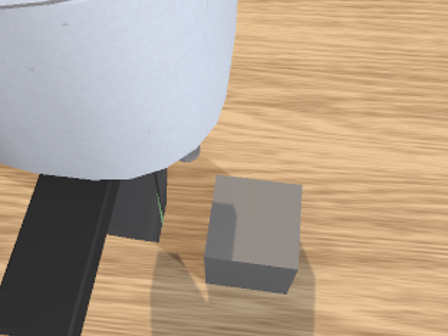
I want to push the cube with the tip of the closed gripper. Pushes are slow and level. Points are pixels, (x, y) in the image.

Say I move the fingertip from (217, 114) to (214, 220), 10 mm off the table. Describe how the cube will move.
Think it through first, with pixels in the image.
In the image, it goes mostly down.
The center of mass is at (252, 235). Projected to the push's height, it's at (251, 240).
The push's line passes left of the center of mass.
Pushing down, left of the center of mass, turns it counterclockwise.
Answer: It slides, and turns counterclockwise by about 45° (seen from above).
